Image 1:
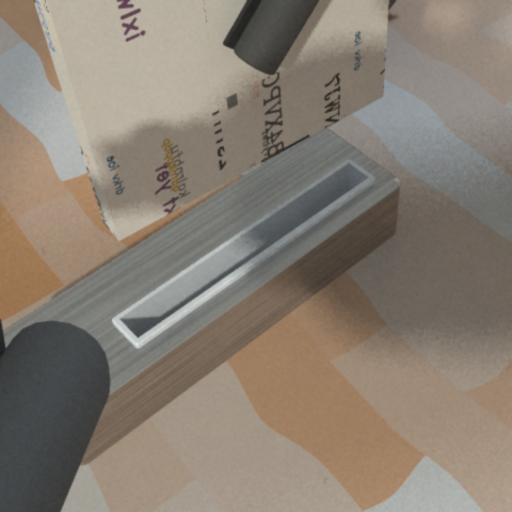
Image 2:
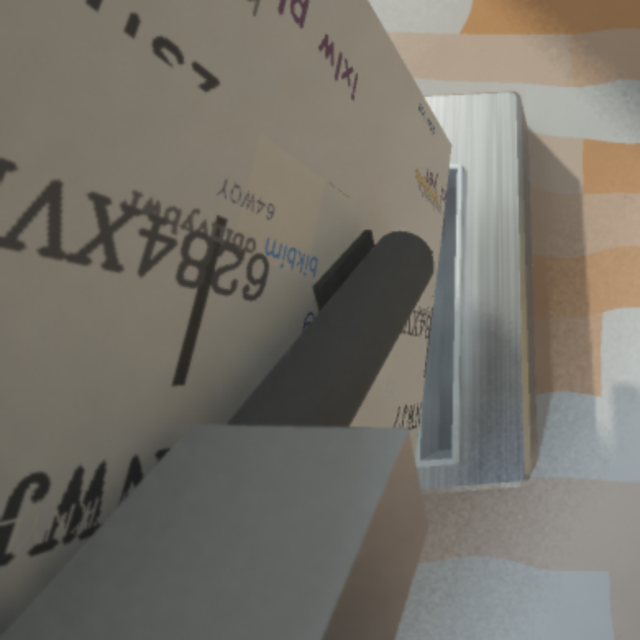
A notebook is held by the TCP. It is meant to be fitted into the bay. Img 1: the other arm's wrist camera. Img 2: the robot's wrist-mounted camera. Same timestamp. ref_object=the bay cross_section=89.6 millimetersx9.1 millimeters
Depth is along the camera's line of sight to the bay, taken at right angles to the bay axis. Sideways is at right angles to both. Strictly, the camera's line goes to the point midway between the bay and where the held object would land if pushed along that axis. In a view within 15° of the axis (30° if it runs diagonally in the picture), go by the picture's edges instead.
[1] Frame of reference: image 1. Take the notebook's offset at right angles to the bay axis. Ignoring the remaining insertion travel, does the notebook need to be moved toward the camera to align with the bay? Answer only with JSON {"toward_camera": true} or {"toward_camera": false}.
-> {"toward_camera": true}

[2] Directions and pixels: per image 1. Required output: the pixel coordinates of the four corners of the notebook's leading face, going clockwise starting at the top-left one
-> (107, 226), (366, 88), (379, 98), (119, 240)

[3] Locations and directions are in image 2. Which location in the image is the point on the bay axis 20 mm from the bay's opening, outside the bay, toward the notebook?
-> (419, 290)

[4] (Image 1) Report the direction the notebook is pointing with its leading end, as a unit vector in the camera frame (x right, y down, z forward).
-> [0.01, 0.61, 0.79]

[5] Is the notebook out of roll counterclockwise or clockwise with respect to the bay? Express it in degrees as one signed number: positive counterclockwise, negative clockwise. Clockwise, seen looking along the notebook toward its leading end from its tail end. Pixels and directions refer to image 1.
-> -5

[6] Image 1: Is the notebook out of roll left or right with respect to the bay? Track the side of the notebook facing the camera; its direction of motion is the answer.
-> Left

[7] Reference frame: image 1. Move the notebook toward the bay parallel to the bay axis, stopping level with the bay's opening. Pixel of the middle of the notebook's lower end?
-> (259, 229)

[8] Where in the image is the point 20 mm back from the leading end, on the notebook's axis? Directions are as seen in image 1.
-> (246, 102)

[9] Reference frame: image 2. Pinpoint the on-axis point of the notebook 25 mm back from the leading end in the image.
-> (379, 289)

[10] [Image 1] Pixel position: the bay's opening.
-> (251, 243)

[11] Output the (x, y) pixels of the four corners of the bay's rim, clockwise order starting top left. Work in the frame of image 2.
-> (430, 169), (457, 168), (451, 458), (419, 460)

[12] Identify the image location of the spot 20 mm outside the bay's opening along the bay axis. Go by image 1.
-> (246, 197)

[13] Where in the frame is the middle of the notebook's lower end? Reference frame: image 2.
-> (418, 305)

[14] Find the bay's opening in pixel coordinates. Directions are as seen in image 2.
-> (440, 300)

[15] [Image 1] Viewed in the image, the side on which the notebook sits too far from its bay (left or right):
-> Right

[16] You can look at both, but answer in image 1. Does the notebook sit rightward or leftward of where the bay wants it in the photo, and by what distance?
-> Rightward, 3 mm

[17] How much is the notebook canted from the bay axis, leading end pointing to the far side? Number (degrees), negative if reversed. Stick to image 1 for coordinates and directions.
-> 0

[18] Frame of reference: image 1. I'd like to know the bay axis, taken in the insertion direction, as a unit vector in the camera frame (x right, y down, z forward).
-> [0.01, 0.61, 0.79]

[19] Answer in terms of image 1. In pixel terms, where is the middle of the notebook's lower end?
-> (252, 158)

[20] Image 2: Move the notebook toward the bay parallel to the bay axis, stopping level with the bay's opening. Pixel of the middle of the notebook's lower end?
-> (449, 318)

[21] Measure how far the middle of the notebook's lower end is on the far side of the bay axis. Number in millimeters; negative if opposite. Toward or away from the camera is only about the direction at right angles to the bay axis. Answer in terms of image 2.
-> -5

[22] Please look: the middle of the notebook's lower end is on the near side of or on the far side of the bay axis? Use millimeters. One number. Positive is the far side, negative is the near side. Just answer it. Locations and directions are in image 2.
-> -5

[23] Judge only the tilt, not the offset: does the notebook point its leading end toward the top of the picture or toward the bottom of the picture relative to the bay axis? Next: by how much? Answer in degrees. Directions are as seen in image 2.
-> 0 deg
